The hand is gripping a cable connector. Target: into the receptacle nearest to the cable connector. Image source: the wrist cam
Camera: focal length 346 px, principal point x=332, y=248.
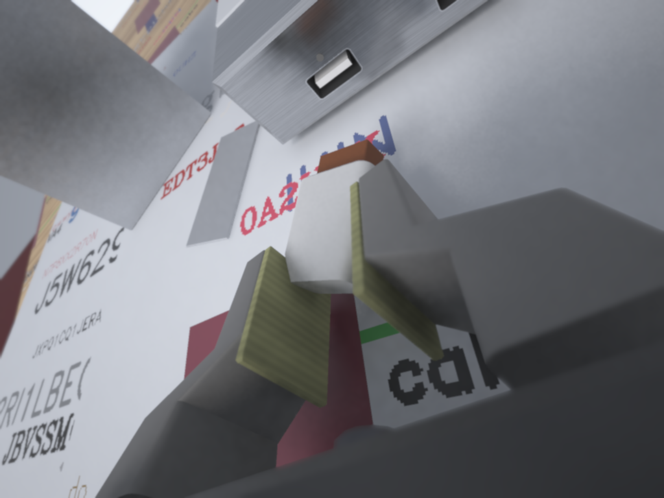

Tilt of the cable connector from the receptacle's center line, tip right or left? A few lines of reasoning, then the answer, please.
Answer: Tip at x=351, y=155
30 mm back along its center line: x=330, y=277
If it were straight, that would be at x=375, y=264
The difference has a component of 49.1 px left
At about 5.01 px/mm, that's 49.1 / 5.01 = 9.8 mm
Its rear end leans asin(9.8 / 30) = 19° that way, so its tip points right
So: Right
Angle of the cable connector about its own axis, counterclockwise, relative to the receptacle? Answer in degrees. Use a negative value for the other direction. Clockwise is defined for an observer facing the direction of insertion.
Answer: 4
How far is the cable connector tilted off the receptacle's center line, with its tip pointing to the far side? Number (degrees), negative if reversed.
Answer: -10
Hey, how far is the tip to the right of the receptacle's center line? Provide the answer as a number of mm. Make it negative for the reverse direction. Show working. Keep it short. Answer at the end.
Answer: Tip at x=351, y=155, receptacle at x=333, y=75
Gap along the axis ≈ 33.2 mm
Pushed straight in, it lands at x=333, y=76
Its miss has a component of 0.5 px left
Scale that way ≈ 3.51 px/mm
Offset = 0.5 / 3.51 = 0.1 mm
So: -0.1
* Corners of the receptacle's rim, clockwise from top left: x=305, y=81, x=348, y=47, x=362, y=69, x=321, y=99
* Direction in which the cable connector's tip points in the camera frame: [0.17, -0.93, 0.33]
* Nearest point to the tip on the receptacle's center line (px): x=351, y=155
